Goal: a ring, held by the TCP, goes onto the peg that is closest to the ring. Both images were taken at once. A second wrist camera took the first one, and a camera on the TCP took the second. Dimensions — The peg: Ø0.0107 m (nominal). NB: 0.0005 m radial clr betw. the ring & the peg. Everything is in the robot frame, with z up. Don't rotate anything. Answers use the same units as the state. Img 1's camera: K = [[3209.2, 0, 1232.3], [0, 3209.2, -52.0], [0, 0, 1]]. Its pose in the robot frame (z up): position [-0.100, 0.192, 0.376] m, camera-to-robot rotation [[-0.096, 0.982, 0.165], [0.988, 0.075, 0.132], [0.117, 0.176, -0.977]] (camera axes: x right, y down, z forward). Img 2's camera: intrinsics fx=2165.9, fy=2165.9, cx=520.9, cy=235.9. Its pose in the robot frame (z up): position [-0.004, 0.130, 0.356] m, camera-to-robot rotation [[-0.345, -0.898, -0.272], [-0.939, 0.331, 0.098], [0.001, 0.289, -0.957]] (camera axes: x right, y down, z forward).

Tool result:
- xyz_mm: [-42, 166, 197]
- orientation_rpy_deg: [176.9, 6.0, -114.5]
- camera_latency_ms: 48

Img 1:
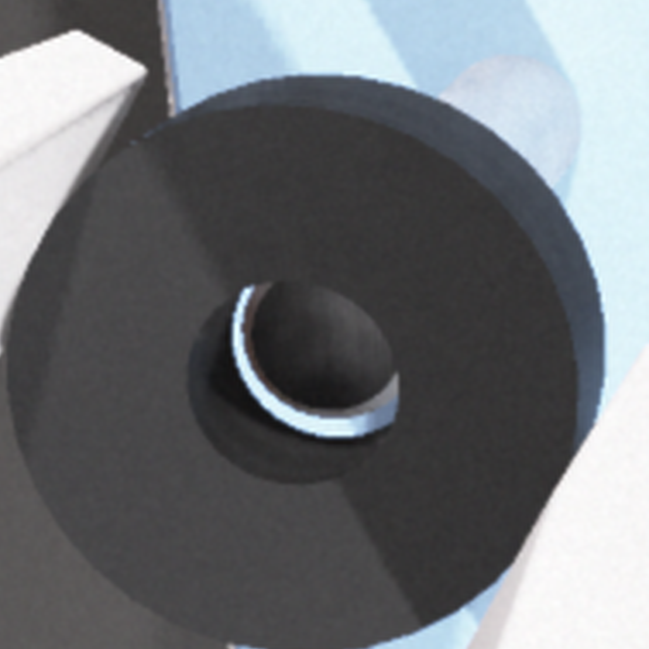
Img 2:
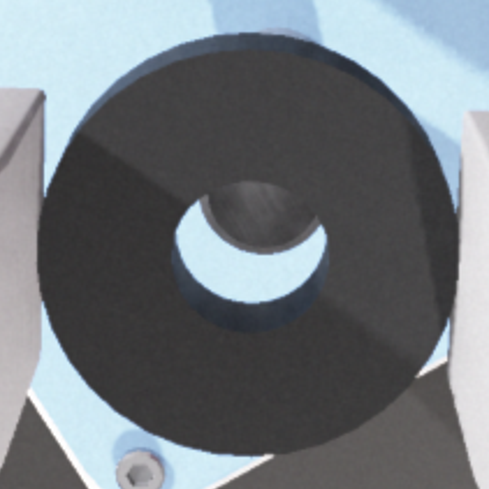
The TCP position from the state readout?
[-42, 166, 197]
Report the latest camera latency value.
48 ms
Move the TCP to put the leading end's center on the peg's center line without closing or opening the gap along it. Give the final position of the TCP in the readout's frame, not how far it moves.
[-40, 164, 197]
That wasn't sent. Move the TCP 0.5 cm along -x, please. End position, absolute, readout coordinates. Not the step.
[-47, 166, 197]
